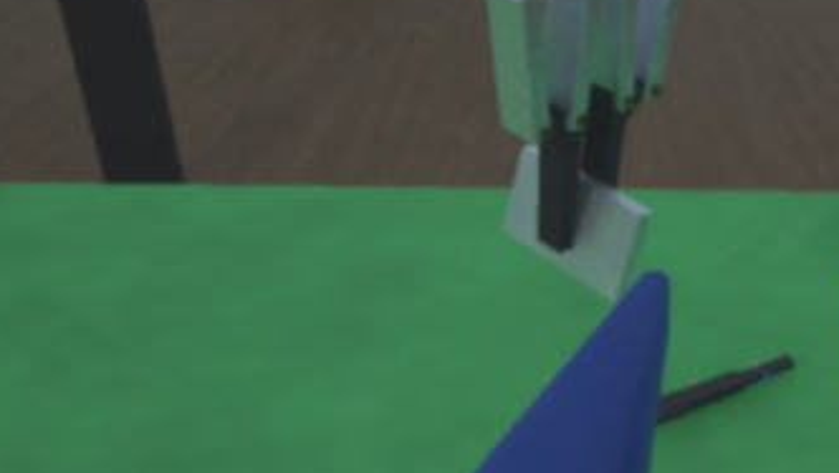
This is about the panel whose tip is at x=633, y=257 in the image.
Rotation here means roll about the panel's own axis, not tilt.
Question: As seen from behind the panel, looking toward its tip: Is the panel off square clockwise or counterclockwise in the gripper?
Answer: counterclockwise
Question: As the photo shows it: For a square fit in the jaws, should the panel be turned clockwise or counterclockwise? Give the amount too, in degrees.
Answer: 15 deg counterclockwise
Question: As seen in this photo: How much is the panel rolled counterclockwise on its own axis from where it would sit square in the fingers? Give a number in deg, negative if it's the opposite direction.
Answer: -15
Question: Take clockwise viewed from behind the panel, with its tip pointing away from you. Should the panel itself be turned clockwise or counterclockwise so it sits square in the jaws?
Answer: clockwise
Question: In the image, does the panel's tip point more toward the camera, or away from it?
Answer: toward
